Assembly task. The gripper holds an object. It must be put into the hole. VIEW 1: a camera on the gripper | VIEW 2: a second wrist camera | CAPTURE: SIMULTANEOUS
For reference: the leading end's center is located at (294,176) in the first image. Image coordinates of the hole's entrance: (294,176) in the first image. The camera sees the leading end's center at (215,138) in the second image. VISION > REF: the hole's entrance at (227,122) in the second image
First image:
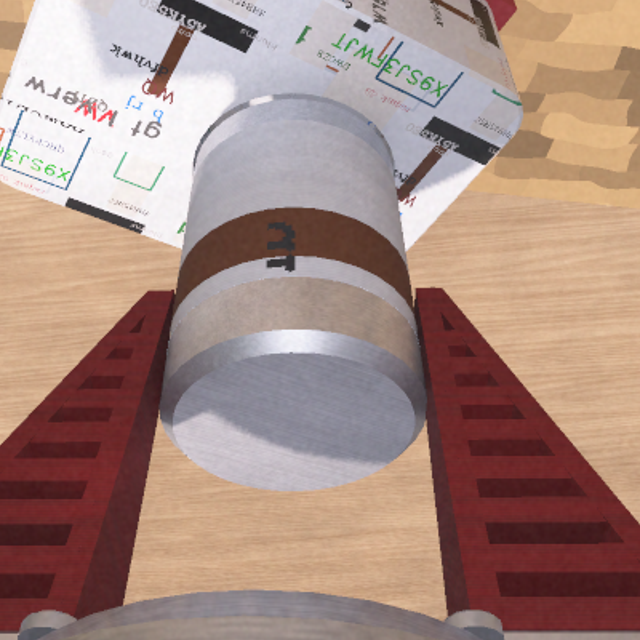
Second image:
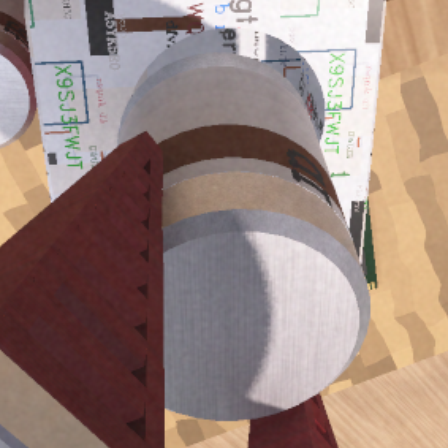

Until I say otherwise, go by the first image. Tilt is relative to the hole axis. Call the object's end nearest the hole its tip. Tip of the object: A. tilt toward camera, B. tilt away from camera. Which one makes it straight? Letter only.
A
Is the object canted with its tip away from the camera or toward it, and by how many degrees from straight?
Tip away from the camera, 2°
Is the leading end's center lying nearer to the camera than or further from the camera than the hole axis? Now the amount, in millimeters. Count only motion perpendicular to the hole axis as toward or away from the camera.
Nearer, 3.2 mm
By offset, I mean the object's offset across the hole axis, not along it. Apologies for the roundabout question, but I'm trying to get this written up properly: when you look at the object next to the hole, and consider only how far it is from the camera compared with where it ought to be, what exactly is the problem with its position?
It's too close to the camera
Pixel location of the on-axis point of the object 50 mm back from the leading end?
(294,395)
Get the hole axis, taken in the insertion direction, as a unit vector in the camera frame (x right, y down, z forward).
[-0.01, -0.70, 0.71]
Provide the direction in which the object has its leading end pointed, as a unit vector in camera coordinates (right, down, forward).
[-0.03, -0.67, 0.74]
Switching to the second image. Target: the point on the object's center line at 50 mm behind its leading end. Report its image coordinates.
(233,306)
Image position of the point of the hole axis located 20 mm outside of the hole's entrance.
(239,173)
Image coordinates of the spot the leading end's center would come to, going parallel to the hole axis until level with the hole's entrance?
(213,130)
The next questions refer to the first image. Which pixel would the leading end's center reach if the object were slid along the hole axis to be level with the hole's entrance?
(294,164)
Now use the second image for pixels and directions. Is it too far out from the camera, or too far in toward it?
Too far out from the camera, 1.0 mm.
